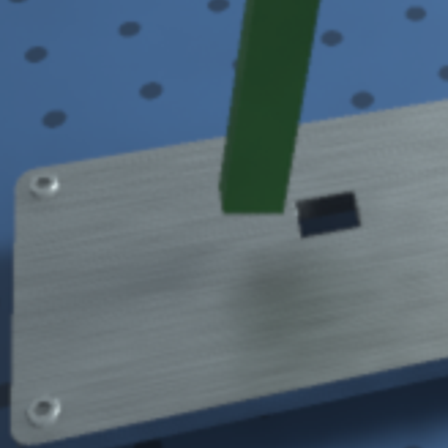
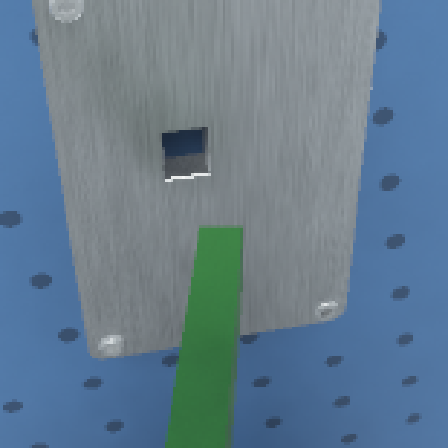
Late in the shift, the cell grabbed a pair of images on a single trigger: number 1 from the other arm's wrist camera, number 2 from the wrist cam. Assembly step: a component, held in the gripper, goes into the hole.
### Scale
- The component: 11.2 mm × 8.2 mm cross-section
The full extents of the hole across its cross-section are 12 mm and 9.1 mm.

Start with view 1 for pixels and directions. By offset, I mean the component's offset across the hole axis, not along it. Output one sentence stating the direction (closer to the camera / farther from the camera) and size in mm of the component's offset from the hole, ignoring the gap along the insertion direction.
The component is 5 mm closer to the camera.
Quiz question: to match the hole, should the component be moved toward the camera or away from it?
Away from it
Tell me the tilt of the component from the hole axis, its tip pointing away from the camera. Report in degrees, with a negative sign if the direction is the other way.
-14
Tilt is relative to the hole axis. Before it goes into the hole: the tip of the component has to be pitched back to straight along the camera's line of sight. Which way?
Away from the lens
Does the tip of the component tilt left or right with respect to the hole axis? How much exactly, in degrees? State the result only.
left, 14°
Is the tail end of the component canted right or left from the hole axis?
right
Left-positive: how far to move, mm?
-14 mm
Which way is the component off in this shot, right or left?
It's off to the left.
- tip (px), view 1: (250, 203)
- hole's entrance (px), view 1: (327, 213)
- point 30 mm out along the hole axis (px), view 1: (316, 114)
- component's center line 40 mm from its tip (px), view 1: (279, 19)
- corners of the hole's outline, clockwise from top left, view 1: (294, 201), (354, 190), (361, 226), (300, 237)
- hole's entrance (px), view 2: (186, 154)
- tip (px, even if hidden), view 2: (221, 250)
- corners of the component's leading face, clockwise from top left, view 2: (203, 228), (238, 228), (239, 271), (205, 271)
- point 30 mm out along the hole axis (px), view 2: (212, 267)
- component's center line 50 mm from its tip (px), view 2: (201, 439)
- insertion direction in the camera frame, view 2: [-0.23, -0.60, 0.77]
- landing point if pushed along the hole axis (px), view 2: (210, 203)
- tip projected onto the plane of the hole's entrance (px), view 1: (257, 245)
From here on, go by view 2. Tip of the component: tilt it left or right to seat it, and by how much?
Left by 11°
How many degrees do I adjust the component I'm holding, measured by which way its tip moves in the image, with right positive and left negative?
-11°
